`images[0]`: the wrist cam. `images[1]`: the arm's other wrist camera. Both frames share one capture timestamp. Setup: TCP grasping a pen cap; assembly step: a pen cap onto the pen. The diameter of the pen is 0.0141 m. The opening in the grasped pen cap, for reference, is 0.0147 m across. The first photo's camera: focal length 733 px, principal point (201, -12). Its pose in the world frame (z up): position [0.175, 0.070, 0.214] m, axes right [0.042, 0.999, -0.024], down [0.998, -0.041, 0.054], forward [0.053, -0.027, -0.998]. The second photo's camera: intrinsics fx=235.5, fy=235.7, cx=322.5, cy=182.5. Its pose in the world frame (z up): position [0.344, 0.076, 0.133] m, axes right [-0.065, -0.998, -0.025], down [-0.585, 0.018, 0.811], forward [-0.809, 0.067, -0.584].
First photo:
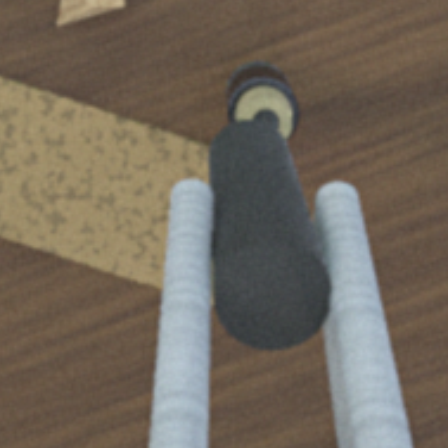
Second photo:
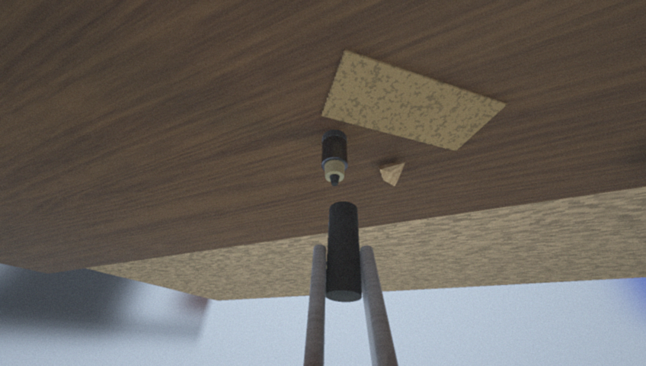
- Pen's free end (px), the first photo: (267, 128)
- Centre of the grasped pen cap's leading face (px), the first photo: (248, 157)
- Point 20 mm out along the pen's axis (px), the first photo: (273, 152)
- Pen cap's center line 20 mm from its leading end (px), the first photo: (256, 201)
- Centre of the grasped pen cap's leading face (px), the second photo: (343, 209)
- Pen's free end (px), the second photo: (334, 184)
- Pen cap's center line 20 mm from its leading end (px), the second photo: (343, 239)
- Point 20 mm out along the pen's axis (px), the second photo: (334, 211)
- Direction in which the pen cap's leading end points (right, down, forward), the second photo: [0.06, -0.74, 0.67]
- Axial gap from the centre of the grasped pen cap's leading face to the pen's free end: 1.96 cm
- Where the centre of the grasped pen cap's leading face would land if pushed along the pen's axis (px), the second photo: (342, 183)
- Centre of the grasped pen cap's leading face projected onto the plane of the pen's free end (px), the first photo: (245, 133)
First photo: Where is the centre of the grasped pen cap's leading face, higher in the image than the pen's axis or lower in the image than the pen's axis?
Lower
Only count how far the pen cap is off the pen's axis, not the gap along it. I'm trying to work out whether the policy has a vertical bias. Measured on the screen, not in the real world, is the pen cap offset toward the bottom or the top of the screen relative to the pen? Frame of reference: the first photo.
Bottom
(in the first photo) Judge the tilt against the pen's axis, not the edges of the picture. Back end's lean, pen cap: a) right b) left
a
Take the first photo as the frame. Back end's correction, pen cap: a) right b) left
b
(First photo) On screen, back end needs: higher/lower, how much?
Higher, 7°
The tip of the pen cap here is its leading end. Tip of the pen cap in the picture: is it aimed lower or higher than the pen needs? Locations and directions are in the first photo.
higher
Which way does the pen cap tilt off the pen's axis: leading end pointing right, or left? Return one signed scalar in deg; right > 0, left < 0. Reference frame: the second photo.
1
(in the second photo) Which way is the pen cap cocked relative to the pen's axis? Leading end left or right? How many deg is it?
1 degree right
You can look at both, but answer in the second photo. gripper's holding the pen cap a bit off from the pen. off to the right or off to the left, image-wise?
to the right
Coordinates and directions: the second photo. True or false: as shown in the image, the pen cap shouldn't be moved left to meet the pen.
False
